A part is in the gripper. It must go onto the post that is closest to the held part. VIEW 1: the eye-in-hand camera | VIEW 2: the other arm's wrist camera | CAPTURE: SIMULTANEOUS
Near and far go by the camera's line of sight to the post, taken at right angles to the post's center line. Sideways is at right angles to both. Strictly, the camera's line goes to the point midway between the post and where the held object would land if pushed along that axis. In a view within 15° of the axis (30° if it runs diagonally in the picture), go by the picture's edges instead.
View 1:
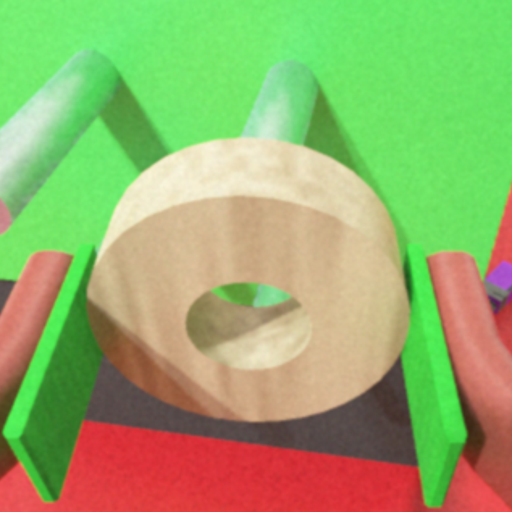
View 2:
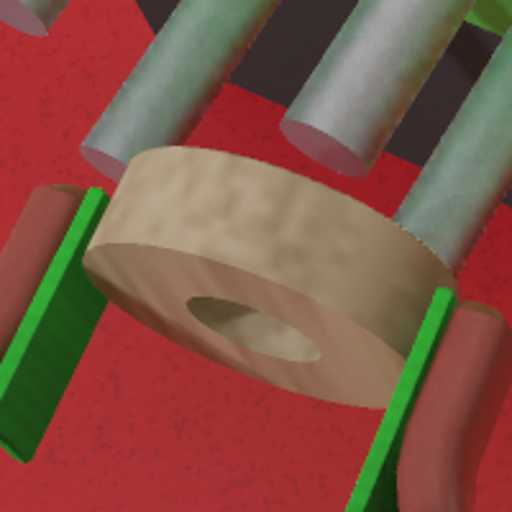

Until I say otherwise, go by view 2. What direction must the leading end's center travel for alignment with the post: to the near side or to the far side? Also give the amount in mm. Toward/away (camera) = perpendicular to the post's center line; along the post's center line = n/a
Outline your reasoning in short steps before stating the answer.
View 2: leading end at (295, 235), post at (323, 149)
View 1: leading end at (253, 266), post at (240, 232)
Let g be the gap along the axis, d the offset away from view 2's camera, and s the offset to the right in view 2
s ≈ 3.0 mm
In view 2 it looks 11.4 mm out along the axis: 0.96 g + 0.29 d = 11.4
In view 1 it looks 4.3 mm out along the axis: 0.64 g + 0.76 d + 0.08 s = 4.3
Solving: g = 13.8 mm, d = -6.2 mm
=> far side, 6.2 mm
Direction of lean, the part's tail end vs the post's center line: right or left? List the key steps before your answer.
Leading end at (295, 235)
10 mm back along its center line: (265, 304)
If it were straight, that would be at (255, 300)
The difference has a component of 10.5 px right
At about 7.93 px/mm, that's 10.5 / 7.93 = 1.3 mm
Its tail end leans asin(1.3 / 10) = 7° that way, so its leading end points left
=> right
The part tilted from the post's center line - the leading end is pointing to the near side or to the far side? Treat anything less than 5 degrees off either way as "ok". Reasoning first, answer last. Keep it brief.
Leading end at (295, 235)
10 mm back along its center line: (265, 304)
If it were straight, that would be at (255, 300)
The difference has a component of 1.1 px to the near side
At about 1.78 px/mm, that's 1.1 / 1.78 = 0.6 mm
Its tail end leans asin(0.6 / 10) = 3° that way, so its leading end points to the far side
=> ok
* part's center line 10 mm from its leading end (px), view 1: (249, 310)
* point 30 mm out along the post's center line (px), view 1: (197, 357)
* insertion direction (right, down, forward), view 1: [0.17, -0.69, 0.71]
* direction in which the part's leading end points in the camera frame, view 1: [0.02, -0.70, 0.72]
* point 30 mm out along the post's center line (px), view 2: (203, 336)
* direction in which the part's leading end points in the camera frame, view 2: [0.30, -0.86, 0.41]
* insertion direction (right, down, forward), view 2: [0.44, -0.81, 0.38]
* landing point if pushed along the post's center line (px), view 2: (350, 149)
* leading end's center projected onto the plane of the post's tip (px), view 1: (269, 214)
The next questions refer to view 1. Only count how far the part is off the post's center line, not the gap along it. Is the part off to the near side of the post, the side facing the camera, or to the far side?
near
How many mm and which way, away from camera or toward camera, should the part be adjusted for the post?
6.0 mm away from the camera.
